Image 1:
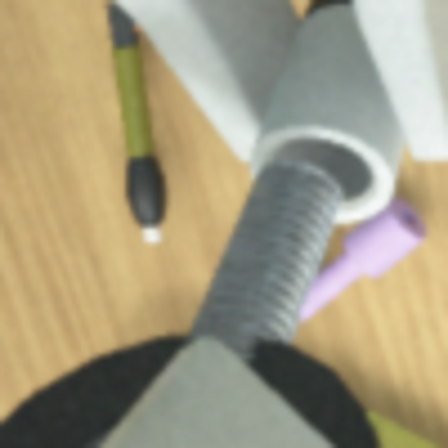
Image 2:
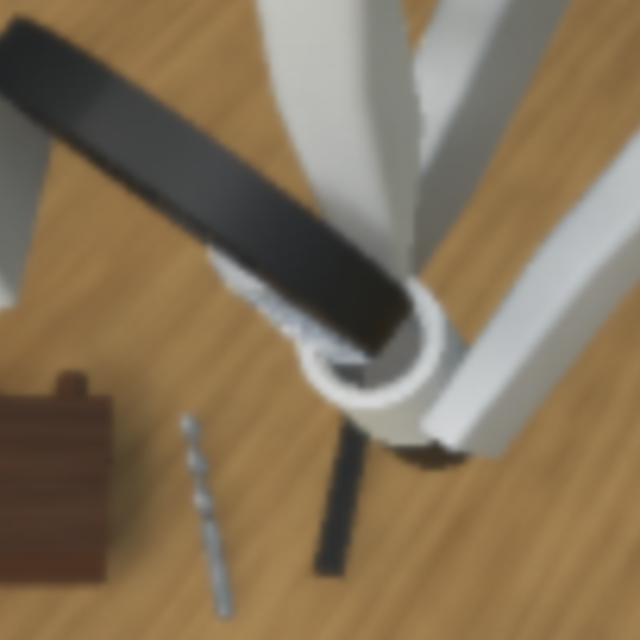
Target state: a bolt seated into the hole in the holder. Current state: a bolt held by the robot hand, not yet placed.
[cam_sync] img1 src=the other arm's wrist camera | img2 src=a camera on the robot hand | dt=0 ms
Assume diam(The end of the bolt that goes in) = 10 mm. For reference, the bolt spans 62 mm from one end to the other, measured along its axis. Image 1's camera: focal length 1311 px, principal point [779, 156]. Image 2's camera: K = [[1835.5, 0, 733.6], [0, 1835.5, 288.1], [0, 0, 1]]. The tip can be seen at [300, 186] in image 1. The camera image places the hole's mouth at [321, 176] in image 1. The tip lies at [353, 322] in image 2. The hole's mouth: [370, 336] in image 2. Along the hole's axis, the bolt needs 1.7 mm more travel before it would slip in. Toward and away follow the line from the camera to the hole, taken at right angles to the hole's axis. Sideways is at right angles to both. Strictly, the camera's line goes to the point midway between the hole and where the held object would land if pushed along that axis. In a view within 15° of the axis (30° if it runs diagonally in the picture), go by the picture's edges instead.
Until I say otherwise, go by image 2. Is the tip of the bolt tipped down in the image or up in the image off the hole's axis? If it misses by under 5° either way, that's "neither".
neither
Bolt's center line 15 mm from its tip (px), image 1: [257, 295]
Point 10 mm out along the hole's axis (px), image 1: [299, 243]
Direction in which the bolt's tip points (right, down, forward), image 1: [0.06, -0.75, 0.66]
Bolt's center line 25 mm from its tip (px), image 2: [270, 252]
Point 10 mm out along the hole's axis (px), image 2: [348, 312]
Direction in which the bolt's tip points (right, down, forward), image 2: [0.12, 0.28, 0.95]
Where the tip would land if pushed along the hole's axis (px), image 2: [357, 326]
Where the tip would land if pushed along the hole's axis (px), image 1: [304, 175]
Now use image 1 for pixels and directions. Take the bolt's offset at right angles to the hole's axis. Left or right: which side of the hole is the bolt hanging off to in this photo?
left
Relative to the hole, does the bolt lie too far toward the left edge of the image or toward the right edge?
It lies too far toward the left edge.
